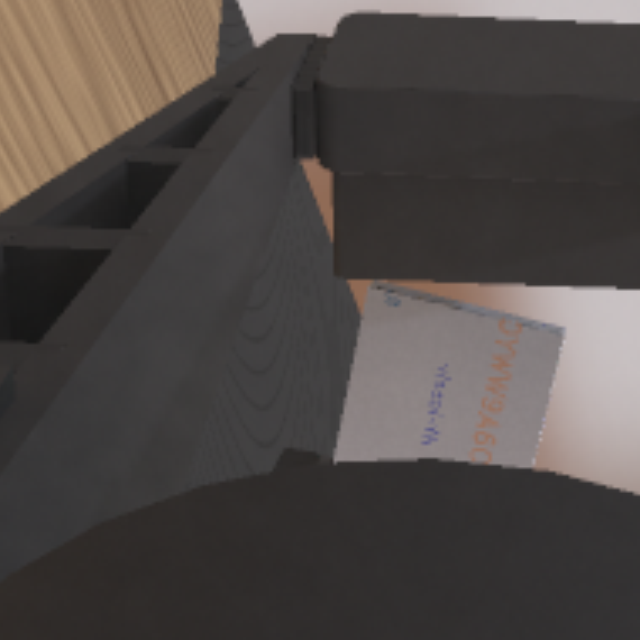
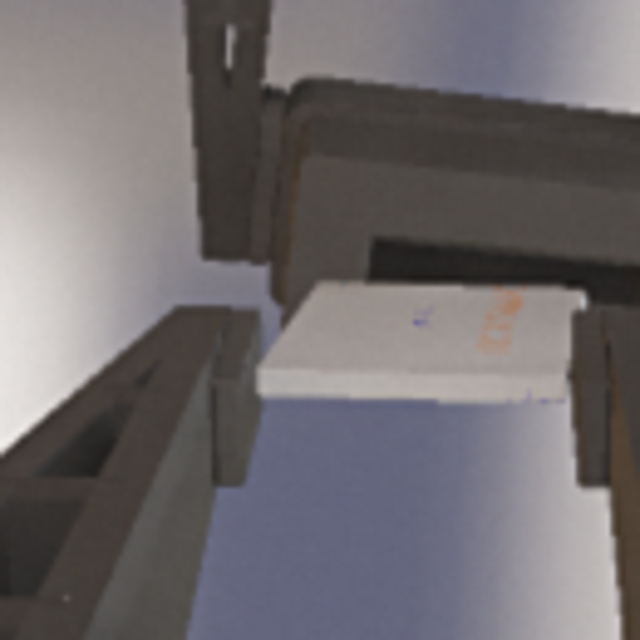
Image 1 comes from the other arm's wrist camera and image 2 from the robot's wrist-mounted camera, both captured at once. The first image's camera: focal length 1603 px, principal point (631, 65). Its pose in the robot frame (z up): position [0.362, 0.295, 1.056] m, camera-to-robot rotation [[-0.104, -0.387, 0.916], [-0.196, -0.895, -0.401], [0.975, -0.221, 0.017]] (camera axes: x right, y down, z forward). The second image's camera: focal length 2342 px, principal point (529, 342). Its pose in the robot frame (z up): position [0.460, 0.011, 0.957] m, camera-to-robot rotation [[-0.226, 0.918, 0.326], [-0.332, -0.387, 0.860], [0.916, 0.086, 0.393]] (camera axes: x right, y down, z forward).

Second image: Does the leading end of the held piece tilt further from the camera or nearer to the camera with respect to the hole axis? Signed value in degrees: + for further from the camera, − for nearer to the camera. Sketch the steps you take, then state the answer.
Leading end at (451, 297)
30 mm back along its center line: (413, 380)
If it were straight, that would be at (475, 425)
The difference has a component of 54.6 px nearer to the camera
At about 11.81 px/mm, that's 54.6 / 11.81 = 4.6 mm
Its rear end leans asin(4.6 / 30) = 9° that way, so its leading end points further from the camera
=> 9
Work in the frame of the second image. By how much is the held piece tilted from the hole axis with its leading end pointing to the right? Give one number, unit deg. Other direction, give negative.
7
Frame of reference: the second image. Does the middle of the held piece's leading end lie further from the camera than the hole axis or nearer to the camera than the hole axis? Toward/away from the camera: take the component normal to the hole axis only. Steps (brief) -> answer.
The second image: leading end at (451, 297), hole at (507, 274)
The first image: leading end at (468, 306), hole at (520, 243)
Let g be the gap along the axis, d the offset away from the second image's camera, and s the offset to the right in the second image
s ≈ -5.6 mm
In the second image it looks 0.7 mm out along the axis: 0.34 g + 0.94 d + 0.04 s = 0.7
In the first image it looks 7.6 mm out along the axis: 0.87 g - 0.45 d + 0.18 s = 7.6
Solving: g = 8.8 mm, d = -2.2 mm
=> nearer
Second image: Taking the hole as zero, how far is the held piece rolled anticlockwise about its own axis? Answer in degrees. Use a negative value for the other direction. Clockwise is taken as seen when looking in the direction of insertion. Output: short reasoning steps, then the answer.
Across its leading end, its midline runs from (319, 294) to (583, 300)
Matched to the hole, that would run from (320, 277) to (582, 317)
So it's rolled about 7° anticlockwise
=> 7
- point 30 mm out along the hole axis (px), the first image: (514, 455)
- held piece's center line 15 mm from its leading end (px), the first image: (443, 416)
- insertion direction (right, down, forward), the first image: [0.05, -0.92, -0.38]
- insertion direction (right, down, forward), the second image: [-0.09, -0.35, 0.93]
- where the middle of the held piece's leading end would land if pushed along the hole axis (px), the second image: (445, 266)
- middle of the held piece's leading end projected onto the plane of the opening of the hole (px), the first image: (469, 242)
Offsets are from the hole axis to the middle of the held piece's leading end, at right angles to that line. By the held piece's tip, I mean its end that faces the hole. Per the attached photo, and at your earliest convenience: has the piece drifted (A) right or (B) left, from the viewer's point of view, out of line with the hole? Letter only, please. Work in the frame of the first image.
B
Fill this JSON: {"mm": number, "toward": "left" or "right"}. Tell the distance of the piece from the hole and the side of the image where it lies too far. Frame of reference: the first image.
{"mm": 6.0, "toward": "left"}
